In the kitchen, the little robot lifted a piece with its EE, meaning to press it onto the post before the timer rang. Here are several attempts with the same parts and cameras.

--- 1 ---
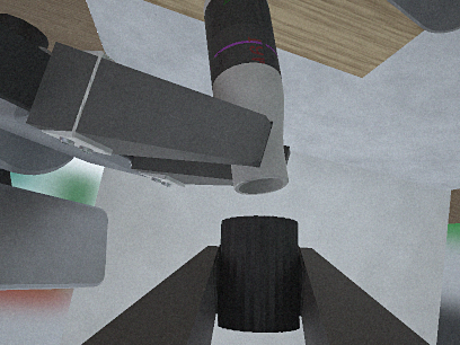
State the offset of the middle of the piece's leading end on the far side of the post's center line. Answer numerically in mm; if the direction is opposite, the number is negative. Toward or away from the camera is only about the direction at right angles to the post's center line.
-5.2
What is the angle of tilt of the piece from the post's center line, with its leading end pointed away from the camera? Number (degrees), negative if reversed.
-2
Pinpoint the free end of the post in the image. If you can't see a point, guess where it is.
[261, 186]

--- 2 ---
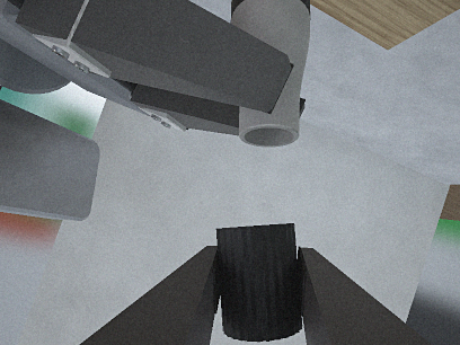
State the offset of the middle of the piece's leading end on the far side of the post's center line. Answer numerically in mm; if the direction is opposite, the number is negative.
+2.1
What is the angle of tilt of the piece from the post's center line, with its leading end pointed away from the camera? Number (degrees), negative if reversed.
-5
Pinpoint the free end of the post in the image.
[268, 137]

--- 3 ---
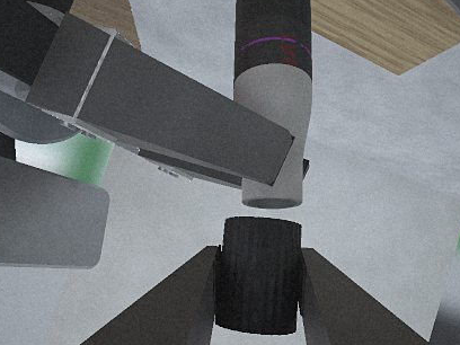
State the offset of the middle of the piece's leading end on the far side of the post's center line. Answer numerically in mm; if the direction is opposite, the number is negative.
+1.9
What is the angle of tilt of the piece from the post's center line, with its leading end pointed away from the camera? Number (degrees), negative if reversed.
+1
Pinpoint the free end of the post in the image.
[271, 203]

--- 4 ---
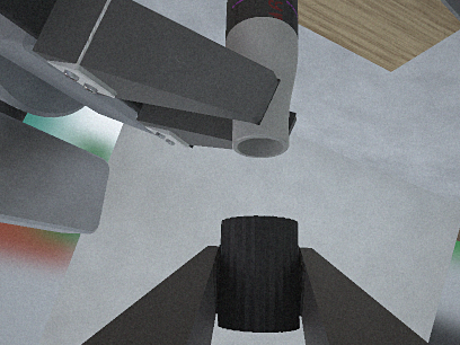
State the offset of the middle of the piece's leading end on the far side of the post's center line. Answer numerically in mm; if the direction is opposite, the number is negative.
0.0
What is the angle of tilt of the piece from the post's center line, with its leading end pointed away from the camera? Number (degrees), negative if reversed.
0
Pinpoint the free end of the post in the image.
[260, 148]

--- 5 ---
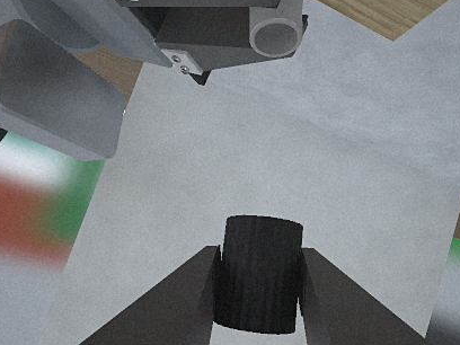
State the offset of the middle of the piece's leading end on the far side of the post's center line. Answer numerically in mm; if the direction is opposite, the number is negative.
+0.6
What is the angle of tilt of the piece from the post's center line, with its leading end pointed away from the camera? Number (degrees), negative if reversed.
0
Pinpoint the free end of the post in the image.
[275, 39]
